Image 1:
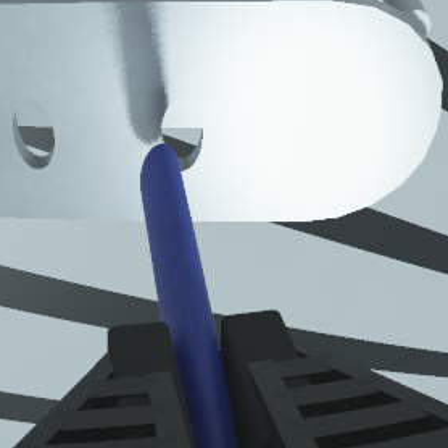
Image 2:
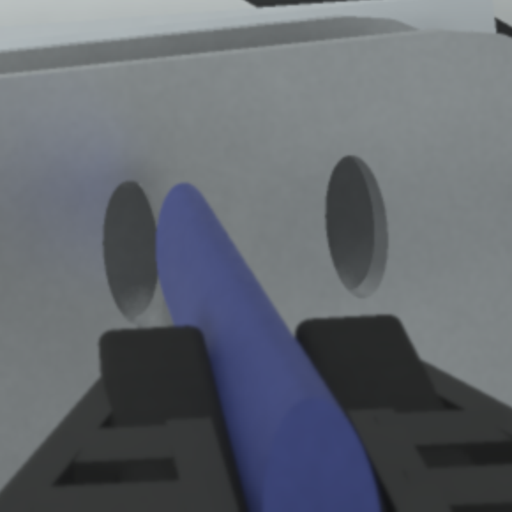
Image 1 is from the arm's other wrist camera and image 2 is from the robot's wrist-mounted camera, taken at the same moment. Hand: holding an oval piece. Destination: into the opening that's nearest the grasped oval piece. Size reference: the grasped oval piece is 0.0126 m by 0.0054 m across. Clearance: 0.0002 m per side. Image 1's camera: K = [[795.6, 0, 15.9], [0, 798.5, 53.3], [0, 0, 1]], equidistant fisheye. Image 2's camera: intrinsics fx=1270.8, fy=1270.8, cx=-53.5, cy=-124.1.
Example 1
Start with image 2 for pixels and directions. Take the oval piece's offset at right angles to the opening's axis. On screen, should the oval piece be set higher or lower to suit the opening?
lower
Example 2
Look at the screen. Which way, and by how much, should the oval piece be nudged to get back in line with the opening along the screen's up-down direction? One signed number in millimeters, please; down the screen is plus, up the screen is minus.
+1.4 mm
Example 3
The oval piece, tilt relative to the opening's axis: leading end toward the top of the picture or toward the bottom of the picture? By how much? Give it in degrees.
1° up
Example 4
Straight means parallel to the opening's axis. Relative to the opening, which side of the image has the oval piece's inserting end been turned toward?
Right
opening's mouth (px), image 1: (181, 136)
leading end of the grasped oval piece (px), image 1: (160, 180)
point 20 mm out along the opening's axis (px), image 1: (180, 243)
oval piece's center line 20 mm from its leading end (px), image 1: (182, 297)
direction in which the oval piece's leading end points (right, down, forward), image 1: [0.01, -0.55, 0.84]
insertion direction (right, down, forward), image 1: [0.16, -0.56, 0.81]
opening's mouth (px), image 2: (135, 253)
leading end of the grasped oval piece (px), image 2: (189, 257)
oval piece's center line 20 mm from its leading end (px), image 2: (226, 335)
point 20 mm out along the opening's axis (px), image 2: (201, 319)
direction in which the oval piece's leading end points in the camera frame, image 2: [0.06, 0.03, 1.00]
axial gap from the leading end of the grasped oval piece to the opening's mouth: 7.7 mm
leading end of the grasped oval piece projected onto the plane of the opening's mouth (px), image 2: (164, 236)
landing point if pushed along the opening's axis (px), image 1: (161, 142)
